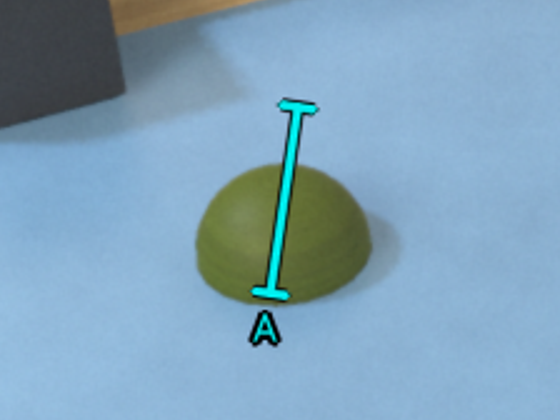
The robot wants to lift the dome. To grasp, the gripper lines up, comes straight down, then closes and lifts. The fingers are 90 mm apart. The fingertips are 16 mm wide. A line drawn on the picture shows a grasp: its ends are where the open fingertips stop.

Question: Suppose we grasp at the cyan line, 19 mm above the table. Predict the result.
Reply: It slips out of the fingers as they lift.
